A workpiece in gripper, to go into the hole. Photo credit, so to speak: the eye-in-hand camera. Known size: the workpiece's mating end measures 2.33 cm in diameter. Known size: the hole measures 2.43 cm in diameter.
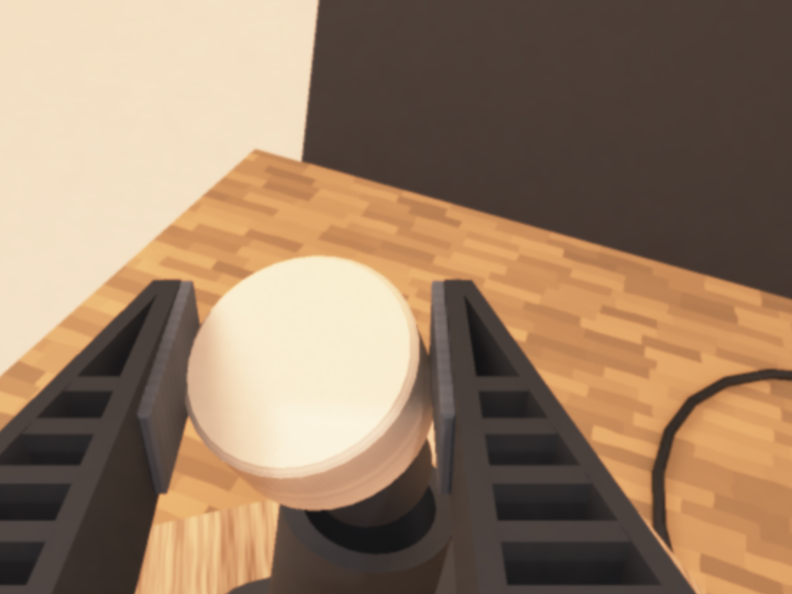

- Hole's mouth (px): (369, 499)
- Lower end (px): (371, 465)
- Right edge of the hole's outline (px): (435, 513)
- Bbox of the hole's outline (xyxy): [301, 451, 435, 554]
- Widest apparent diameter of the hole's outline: 135 px
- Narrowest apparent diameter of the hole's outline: 101 px
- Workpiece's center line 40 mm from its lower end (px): (302, 365)
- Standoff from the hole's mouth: 9 mm
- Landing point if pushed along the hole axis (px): (364, 499)
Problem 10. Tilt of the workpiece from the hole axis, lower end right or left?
Right
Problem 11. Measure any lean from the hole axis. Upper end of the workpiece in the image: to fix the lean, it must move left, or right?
right
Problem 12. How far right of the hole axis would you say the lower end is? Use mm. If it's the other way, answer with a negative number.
-1
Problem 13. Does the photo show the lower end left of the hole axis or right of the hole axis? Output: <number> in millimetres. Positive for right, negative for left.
-1
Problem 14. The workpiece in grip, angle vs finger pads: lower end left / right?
Right
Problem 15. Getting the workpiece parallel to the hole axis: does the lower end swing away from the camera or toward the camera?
Toward
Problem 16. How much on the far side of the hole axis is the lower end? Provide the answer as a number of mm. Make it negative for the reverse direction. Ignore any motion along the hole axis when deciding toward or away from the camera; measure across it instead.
0
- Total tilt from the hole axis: 33 degrees
